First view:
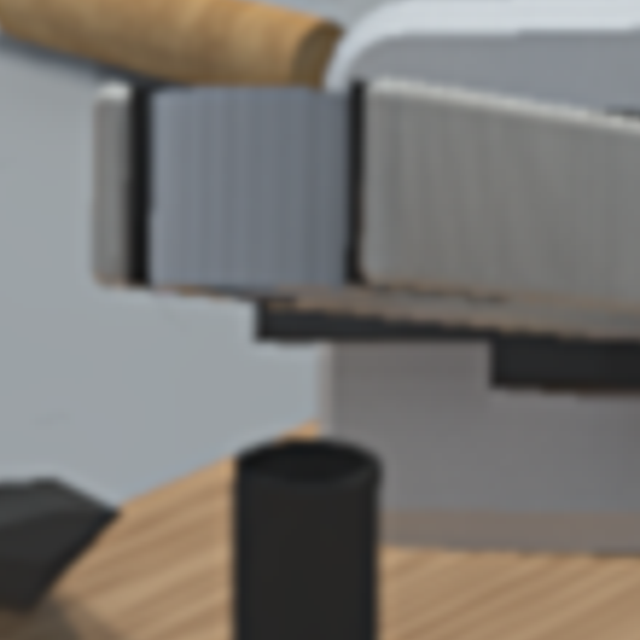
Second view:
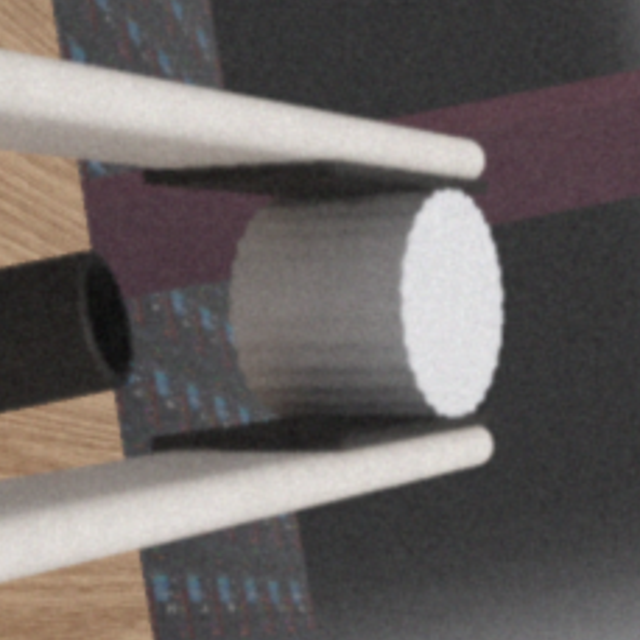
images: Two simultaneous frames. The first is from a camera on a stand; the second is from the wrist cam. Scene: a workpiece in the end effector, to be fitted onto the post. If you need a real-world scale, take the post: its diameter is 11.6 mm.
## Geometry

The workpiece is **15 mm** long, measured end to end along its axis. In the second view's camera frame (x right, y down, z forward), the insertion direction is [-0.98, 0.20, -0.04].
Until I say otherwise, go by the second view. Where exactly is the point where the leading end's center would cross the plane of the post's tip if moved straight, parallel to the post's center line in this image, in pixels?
[121, 342]
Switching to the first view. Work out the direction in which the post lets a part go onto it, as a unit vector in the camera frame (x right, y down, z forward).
[-0.04, 0.95, 0.32]
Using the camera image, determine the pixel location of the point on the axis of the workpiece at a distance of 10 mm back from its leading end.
[275, 159]
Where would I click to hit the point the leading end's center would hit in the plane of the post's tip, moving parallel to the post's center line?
[271, 465]
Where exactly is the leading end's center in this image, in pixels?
[272, 290]
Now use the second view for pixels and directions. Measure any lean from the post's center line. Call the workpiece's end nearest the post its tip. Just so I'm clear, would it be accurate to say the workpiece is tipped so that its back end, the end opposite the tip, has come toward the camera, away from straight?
Yes
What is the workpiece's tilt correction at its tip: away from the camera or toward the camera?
The tip needs 20° toward the camera.
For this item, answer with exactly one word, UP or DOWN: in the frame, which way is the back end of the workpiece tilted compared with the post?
DOWN
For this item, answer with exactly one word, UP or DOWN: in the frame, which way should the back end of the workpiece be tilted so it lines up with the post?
UP
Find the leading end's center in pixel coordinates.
[292, 307]
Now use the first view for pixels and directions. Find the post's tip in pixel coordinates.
[307, 461]
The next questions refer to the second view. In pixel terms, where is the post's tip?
[108, 318]
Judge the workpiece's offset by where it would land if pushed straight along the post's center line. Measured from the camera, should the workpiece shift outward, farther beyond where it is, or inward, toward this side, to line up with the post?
Inward
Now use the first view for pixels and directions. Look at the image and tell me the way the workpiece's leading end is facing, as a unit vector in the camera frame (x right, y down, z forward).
[-0.01, 1.00, -0.06]
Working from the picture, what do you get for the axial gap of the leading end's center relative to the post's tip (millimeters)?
14.2
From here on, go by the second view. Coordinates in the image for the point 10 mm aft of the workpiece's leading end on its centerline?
[401, 304]
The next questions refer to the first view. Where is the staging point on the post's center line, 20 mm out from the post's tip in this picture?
[310, 214]
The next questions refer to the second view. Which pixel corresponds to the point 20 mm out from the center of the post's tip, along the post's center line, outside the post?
[352, 269]
